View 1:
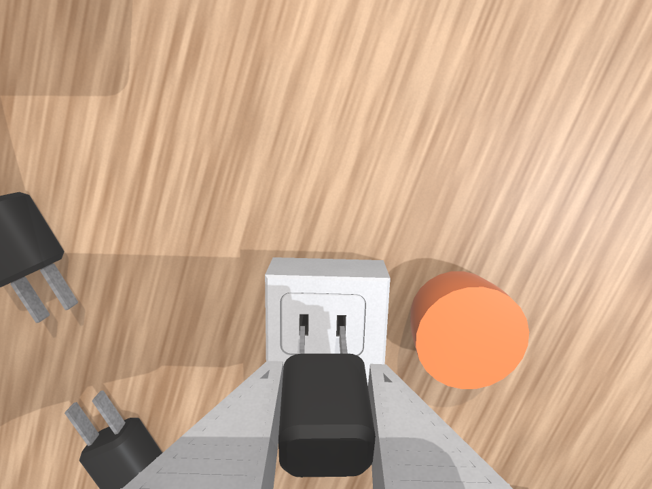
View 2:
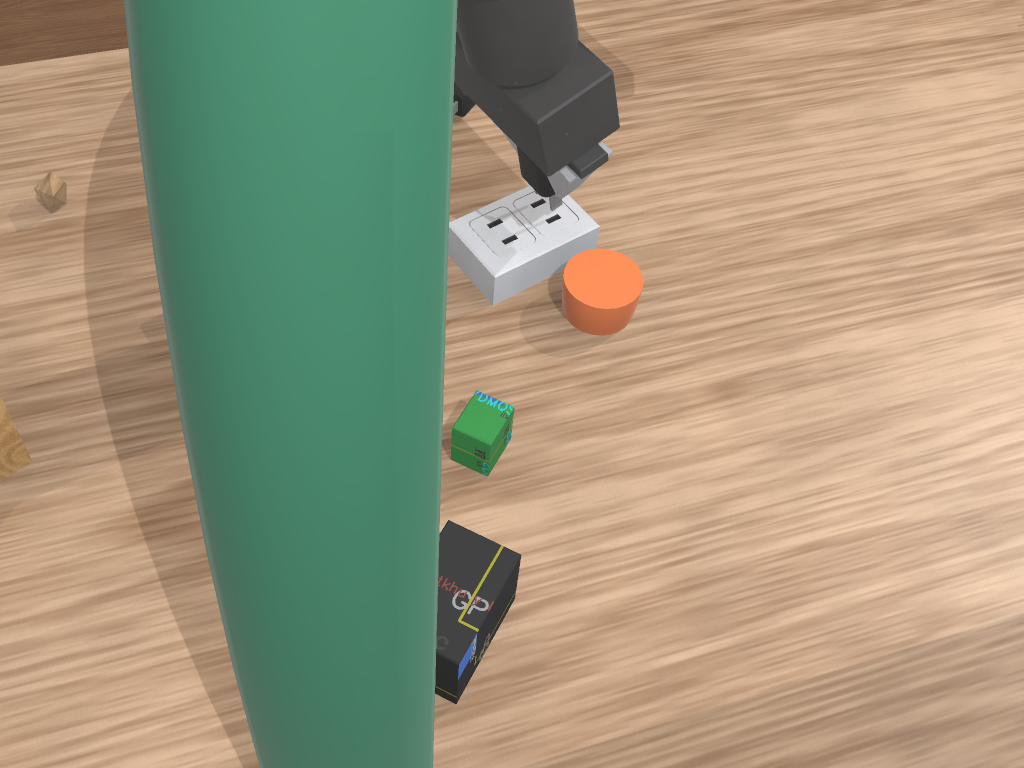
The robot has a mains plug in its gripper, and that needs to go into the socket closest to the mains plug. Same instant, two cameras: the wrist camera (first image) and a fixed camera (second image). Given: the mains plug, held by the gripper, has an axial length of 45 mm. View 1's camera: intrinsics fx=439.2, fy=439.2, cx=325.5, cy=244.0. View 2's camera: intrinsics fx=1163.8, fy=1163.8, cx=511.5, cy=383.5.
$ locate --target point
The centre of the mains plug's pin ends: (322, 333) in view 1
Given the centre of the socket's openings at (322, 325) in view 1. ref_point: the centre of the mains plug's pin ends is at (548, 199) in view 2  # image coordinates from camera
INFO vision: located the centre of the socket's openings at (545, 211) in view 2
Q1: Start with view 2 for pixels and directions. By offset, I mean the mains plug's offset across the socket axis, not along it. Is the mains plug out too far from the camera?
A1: Yes

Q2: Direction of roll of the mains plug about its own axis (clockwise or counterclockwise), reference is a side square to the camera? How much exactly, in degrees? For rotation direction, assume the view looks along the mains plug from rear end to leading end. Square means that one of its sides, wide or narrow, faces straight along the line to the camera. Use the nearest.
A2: Counterclockwise, 30.3 degrees

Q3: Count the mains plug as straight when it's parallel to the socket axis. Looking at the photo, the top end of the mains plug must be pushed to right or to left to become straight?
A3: right

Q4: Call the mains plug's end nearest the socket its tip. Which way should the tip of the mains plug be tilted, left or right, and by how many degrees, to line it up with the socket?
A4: Left, 8.3 degrees

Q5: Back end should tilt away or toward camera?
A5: away

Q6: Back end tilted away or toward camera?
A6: toward
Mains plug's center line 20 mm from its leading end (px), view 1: (324, 379)
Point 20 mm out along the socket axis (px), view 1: (321, 354)
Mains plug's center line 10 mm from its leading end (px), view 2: (547, 187)
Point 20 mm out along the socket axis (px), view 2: (549, 181)
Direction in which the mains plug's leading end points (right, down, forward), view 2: [0.10, 0.43, 0.89]
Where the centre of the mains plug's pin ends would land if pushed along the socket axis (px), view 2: (547, 210)
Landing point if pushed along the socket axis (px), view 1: (322, 322)

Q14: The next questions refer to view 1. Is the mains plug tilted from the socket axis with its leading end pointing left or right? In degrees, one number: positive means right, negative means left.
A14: -3.4

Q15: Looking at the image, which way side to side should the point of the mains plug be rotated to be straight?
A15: Right
